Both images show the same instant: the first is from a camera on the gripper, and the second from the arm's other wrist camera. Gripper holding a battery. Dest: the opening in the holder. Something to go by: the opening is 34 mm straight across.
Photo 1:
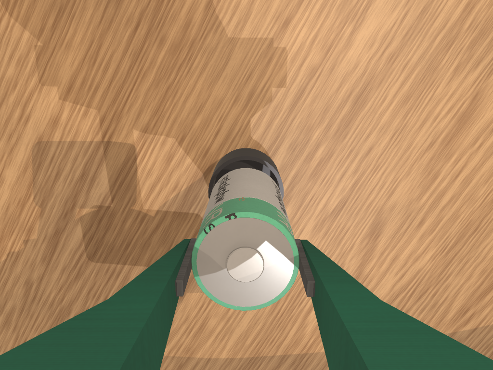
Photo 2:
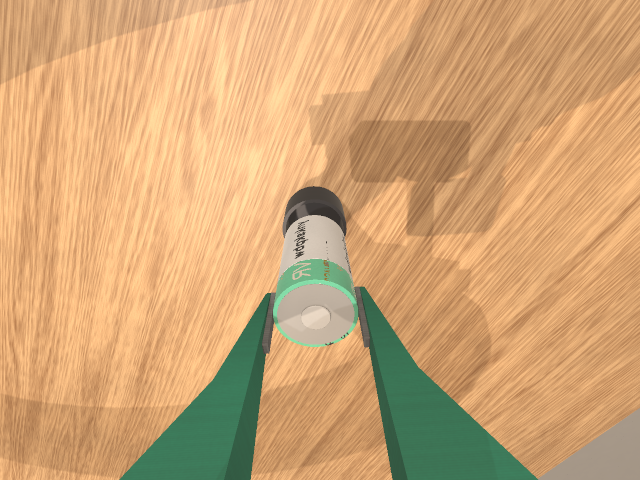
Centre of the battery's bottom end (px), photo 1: x=246, y=202
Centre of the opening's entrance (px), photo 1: x=246, y=193
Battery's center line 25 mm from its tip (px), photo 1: x=245, y=222
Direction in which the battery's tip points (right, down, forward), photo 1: [0.00, -0.26, 0.97]
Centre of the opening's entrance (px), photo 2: x=314, y=229
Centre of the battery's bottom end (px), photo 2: x=314, y=242
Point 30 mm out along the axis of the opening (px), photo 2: x=314, y=255
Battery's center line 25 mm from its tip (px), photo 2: x=315, y=266
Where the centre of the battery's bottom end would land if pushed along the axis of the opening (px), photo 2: x=314, y=230
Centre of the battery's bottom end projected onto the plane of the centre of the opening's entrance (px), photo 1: x=246, y=193
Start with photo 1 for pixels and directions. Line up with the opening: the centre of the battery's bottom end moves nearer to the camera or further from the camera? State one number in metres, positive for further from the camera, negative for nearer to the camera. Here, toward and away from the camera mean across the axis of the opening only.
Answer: 0.0001
